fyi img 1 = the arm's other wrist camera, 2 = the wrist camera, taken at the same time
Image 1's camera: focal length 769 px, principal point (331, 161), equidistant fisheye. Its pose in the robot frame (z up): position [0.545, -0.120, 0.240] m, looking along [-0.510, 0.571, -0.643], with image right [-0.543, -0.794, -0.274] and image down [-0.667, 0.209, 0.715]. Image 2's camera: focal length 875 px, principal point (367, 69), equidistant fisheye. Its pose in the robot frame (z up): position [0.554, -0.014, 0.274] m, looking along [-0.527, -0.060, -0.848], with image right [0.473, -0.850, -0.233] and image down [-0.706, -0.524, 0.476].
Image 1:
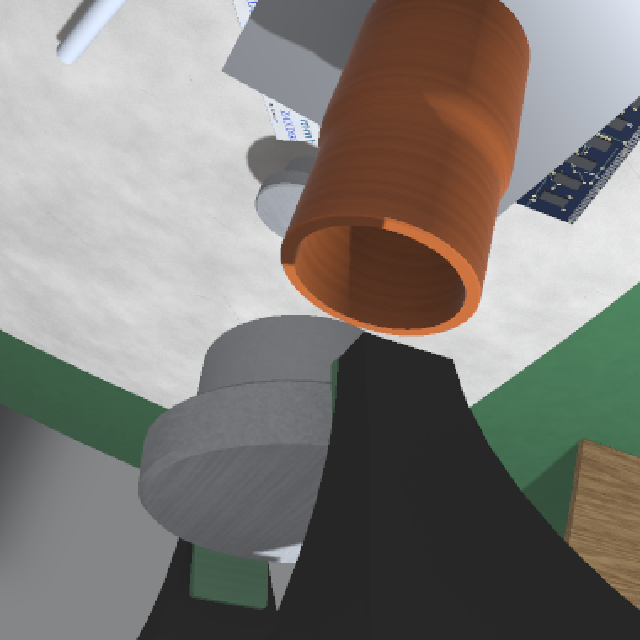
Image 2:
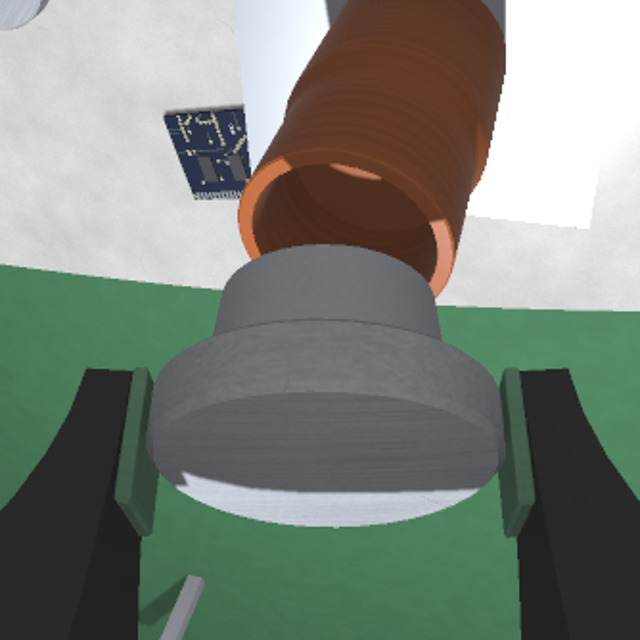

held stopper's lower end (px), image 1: (298, 372)
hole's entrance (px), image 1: (378, 281)
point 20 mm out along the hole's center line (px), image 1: (351, 369)
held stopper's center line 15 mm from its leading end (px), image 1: (296, 449)
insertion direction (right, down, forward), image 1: [0.27, -0.72, 0.64]
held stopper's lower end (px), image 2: (328, 309)
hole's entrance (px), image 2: (342, 243)
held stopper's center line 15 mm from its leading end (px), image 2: (326, 398)
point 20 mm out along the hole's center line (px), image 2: (311, 319)
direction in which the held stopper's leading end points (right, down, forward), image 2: [-0.01, -0.65, 0.76]
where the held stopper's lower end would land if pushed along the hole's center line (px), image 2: (371, 199)
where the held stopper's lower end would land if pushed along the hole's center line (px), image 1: (341, 245)

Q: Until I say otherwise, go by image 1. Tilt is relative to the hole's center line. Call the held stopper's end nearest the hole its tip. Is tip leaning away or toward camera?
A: away

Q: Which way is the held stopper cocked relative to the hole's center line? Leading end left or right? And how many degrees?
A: left, 15°

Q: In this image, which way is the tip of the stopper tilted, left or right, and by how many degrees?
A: Left, 15 degrees

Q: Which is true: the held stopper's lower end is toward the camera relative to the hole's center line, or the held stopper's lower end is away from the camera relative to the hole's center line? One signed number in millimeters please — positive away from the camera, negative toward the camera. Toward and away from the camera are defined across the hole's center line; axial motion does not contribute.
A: -8.4

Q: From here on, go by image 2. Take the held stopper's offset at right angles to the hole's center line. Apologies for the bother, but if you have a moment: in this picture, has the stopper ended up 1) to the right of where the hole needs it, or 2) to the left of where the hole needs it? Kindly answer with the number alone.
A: 1
